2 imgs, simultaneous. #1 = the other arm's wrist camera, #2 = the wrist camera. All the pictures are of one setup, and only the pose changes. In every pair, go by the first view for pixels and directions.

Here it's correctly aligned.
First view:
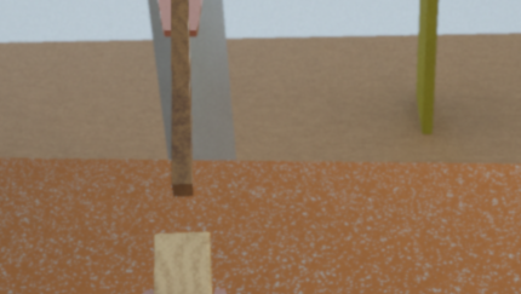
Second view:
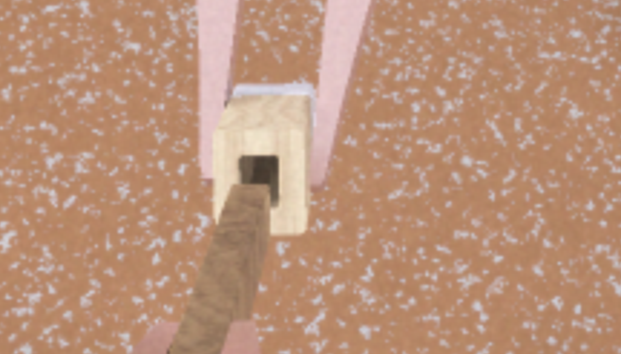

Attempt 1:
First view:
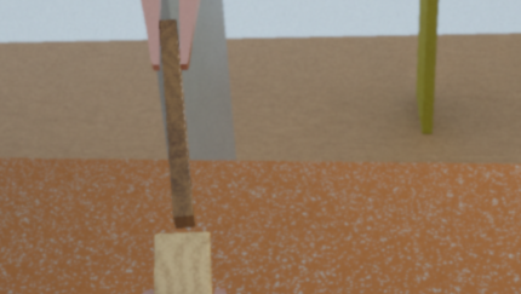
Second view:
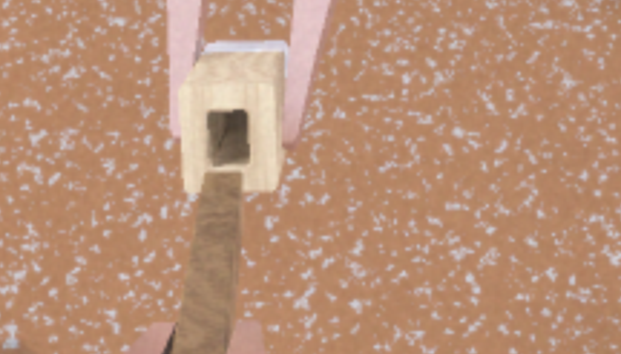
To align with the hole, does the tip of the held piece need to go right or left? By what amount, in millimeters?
0 mm
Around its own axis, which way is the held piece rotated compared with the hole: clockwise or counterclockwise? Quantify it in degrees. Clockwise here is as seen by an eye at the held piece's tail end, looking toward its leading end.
Clockwise, 2°
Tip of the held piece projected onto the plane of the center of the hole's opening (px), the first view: [184, 252]
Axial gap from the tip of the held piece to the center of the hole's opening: 10 mm

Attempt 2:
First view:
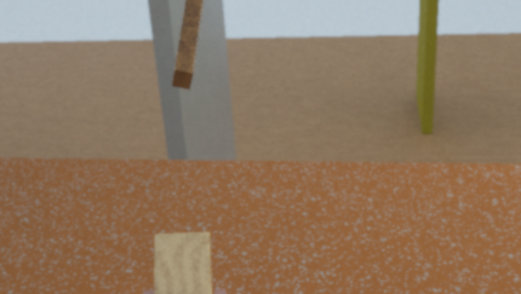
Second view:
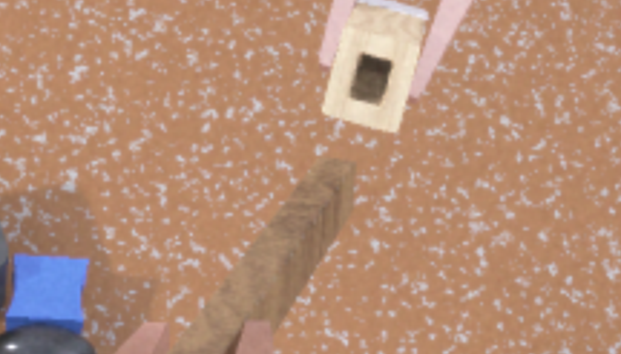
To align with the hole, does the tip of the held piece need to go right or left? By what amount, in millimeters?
0 mm
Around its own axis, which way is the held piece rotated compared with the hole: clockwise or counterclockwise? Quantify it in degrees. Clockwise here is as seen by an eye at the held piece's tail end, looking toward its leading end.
Counterclockwise, 9°
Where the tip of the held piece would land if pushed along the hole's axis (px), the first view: [184, 248]
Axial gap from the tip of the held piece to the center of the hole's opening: 60 mm

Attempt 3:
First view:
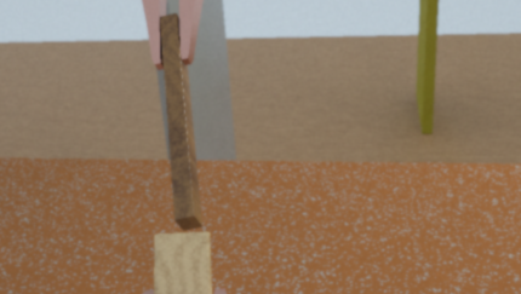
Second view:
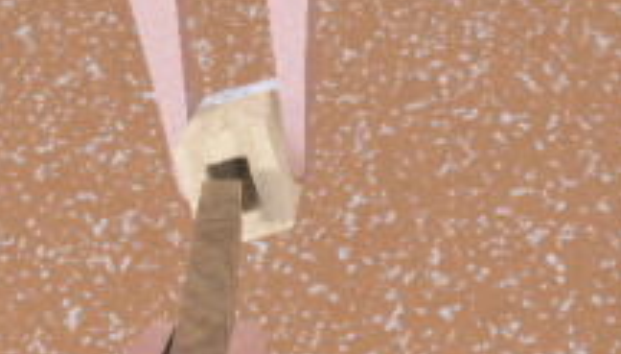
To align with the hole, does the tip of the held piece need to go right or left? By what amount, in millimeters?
Left, 2 mm
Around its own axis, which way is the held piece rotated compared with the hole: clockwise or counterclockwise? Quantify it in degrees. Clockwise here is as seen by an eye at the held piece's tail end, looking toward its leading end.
Clockwise, 16°
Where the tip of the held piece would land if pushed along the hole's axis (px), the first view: [189, 245]
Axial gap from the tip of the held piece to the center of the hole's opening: 7 mm
